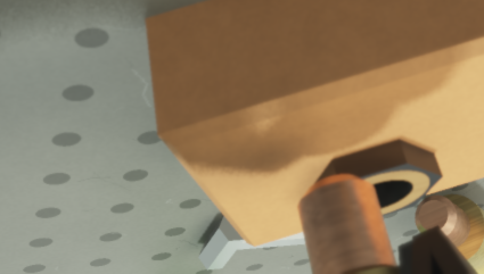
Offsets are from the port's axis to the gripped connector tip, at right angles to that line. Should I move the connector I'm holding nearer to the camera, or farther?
I should move it farther.
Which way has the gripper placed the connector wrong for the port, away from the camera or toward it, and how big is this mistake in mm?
Toward the camera, 14 mm.
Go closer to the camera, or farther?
Farther.
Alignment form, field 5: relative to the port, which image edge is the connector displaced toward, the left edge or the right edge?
Left edge
